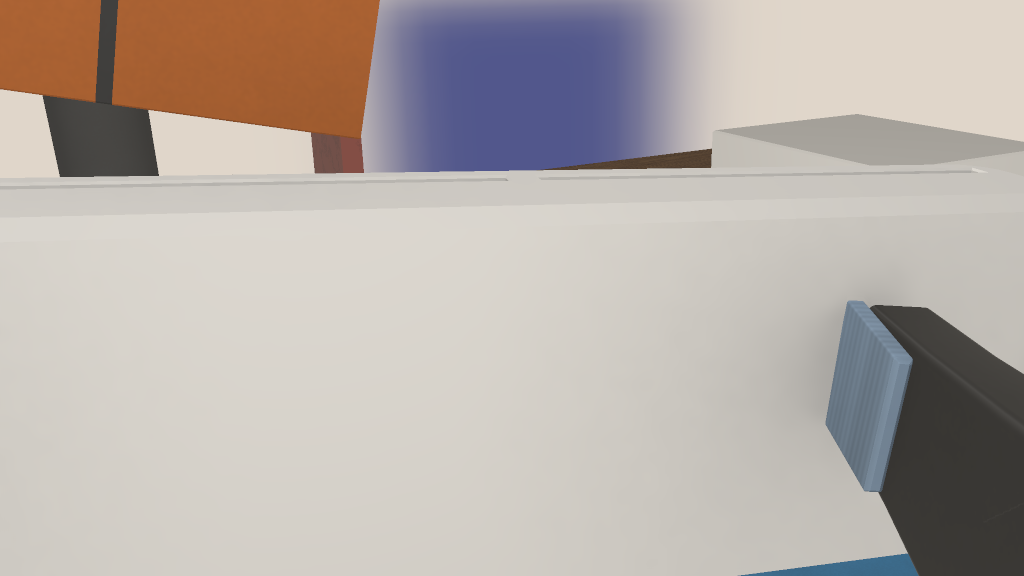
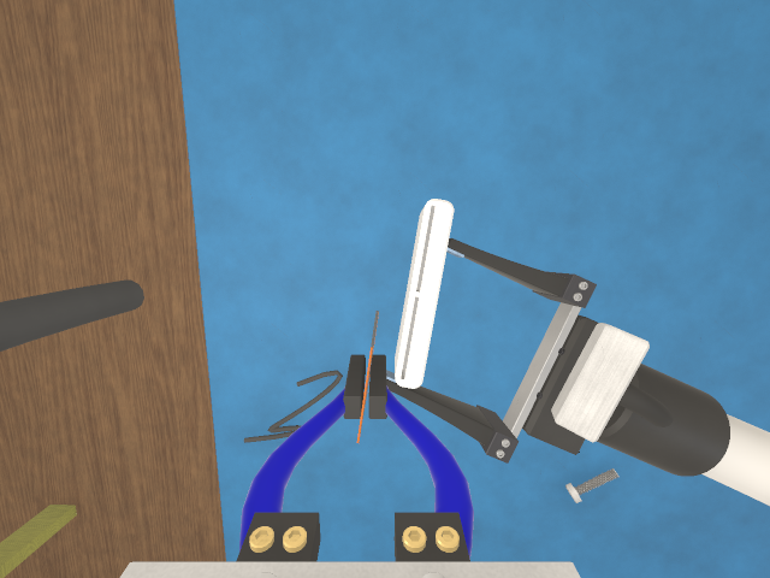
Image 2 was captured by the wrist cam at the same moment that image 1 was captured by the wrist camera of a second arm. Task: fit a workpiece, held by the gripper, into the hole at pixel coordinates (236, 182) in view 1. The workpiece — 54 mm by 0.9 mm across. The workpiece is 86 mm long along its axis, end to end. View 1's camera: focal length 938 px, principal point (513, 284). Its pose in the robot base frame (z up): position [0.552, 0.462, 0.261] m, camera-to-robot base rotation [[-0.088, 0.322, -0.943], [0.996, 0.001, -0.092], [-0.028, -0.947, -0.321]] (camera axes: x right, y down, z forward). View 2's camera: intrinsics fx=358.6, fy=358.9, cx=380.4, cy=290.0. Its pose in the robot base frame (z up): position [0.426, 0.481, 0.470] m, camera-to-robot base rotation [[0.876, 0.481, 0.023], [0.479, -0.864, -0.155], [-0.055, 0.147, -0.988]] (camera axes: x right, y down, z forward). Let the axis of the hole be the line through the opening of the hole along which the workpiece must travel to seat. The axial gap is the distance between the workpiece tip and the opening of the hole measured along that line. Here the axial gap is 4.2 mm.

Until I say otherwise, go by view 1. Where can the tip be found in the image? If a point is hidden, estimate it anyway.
(128, 106)
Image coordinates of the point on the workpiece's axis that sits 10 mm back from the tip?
(134, 19)
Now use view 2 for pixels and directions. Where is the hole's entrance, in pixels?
(409, 338)
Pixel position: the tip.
(372, 352)
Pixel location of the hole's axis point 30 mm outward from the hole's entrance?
(412, 350)
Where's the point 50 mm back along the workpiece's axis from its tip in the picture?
(370, 363)
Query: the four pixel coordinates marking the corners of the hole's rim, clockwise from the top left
(415, 296), (419, 297), (404, 379), (400, 378)
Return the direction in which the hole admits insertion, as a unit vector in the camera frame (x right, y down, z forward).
[0.03, -0.09, 1.00]
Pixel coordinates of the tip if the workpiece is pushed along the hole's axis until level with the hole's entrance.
(372, 351)
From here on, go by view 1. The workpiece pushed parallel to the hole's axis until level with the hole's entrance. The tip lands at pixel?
(132, 142)
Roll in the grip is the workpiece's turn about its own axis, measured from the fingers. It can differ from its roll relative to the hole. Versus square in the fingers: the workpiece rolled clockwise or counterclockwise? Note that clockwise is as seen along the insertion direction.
clockwise
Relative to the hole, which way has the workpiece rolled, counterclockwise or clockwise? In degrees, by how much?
counterclockwise, 1°
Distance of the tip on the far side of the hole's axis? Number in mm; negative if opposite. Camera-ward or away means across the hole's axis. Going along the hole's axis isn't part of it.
23.6
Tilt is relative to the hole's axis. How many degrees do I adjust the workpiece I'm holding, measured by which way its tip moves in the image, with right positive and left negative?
9°
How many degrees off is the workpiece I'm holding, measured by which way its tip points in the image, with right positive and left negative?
-9°
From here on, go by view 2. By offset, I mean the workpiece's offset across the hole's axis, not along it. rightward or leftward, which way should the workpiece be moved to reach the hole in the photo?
rightward
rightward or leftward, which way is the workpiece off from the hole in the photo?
leftward
